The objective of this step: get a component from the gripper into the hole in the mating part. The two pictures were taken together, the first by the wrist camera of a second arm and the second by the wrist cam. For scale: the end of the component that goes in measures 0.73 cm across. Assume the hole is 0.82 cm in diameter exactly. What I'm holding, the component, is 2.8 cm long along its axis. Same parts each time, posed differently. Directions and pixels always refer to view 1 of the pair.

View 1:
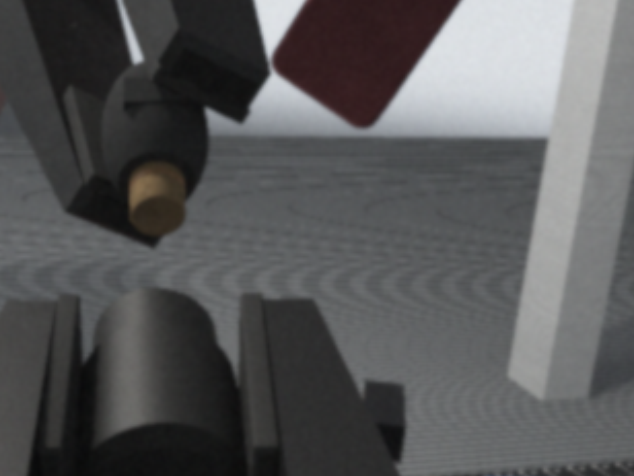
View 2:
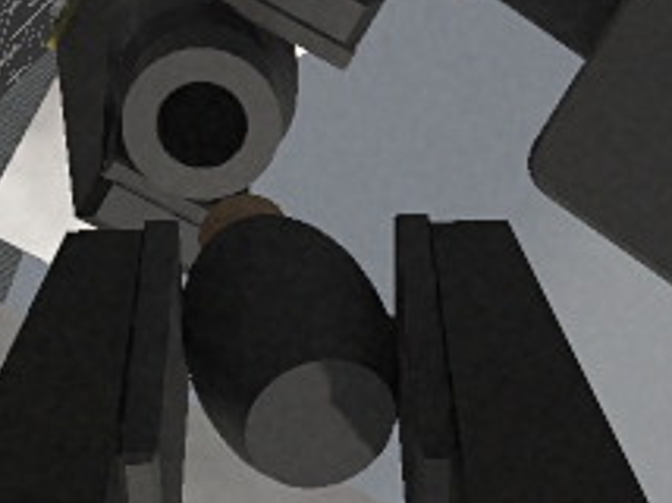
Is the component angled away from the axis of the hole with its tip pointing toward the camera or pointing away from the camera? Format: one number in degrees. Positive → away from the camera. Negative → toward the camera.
14
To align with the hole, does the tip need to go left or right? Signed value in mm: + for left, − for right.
1.3

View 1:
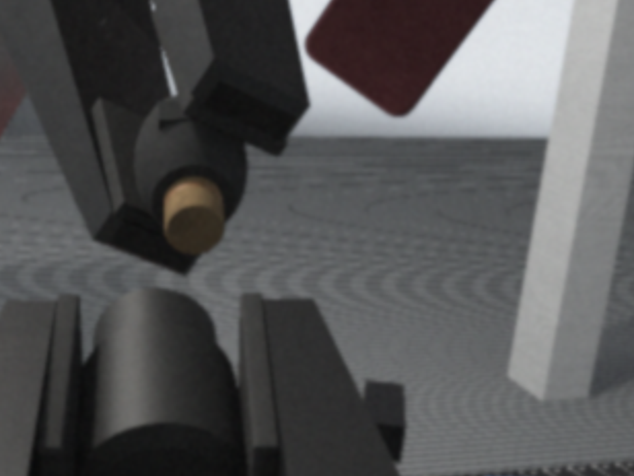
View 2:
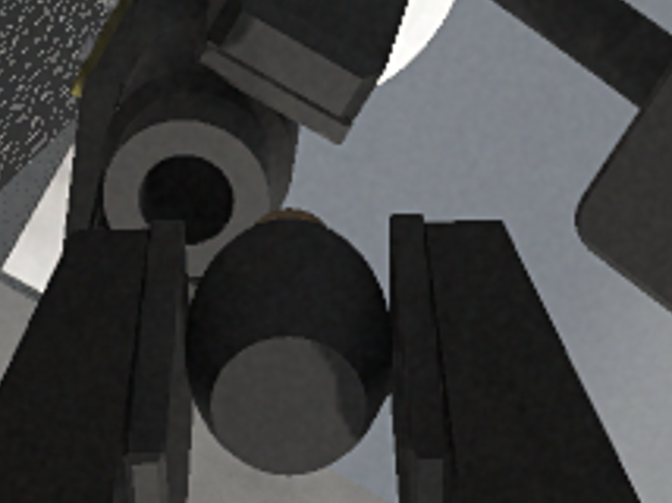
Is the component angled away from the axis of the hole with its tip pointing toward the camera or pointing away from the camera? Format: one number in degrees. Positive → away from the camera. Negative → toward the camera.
3
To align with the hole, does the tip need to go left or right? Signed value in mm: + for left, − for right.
5.9

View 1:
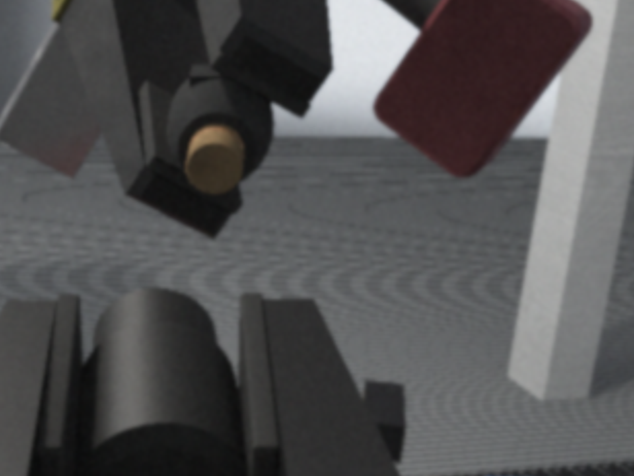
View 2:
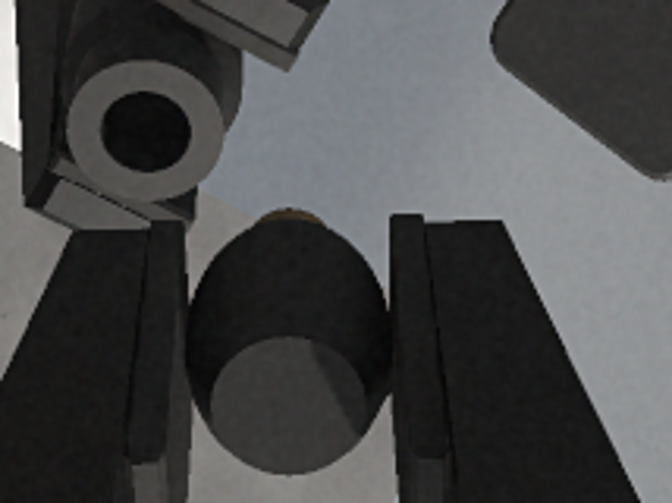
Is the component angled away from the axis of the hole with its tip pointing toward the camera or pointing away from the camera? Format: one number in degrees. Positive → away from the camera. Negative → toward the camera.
-5
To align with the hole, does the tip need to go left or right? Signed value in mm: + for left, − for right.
9.3

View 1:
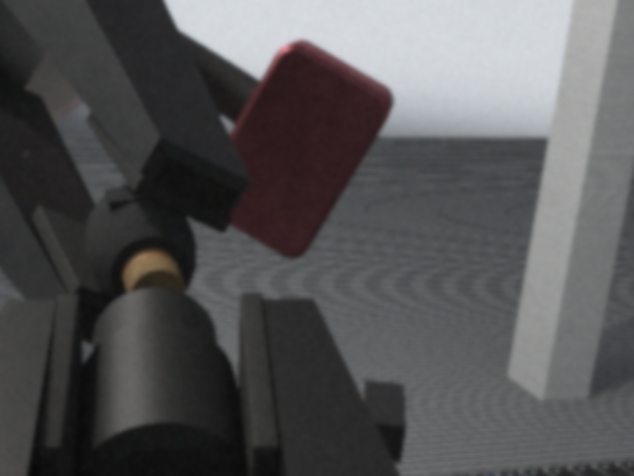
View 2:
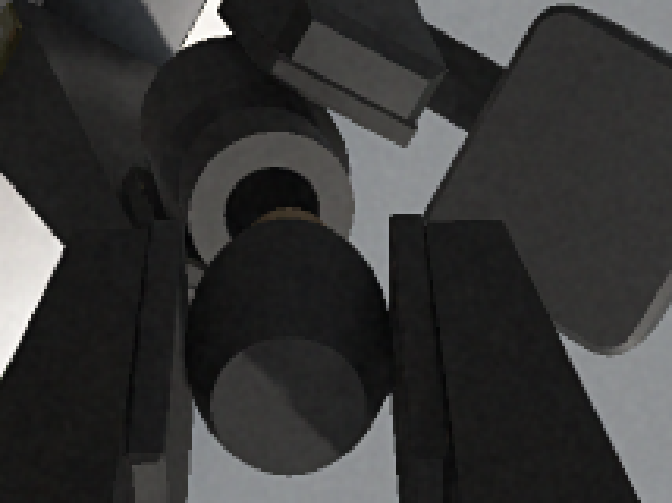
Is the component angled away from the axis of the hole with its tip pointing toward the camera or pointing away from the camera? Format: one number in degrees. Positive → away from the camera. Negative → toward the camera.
-7
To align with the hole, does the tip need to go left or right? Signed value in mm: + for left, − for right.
0.7

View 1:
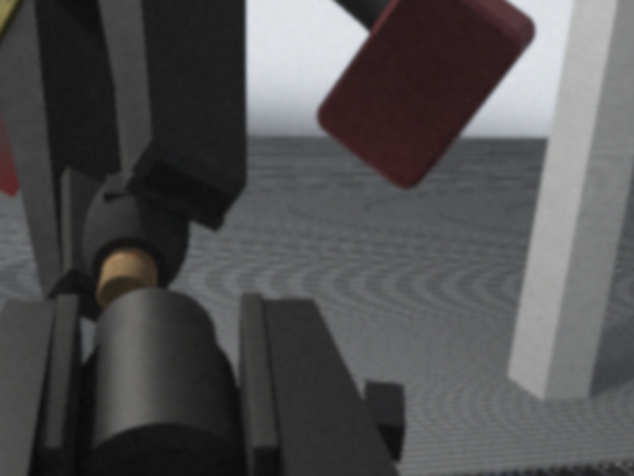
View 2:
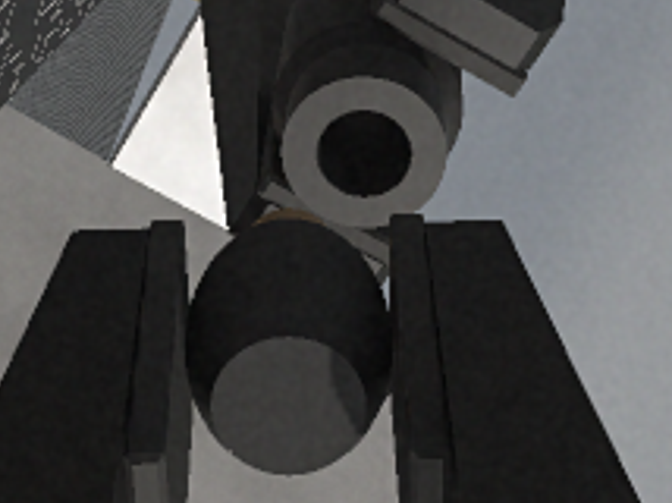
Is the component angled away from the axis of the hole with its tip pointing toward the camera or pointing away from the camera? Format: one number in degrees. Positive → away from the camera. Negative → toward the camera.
1
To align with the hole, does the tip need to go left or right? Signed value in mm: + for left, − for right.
-3.5
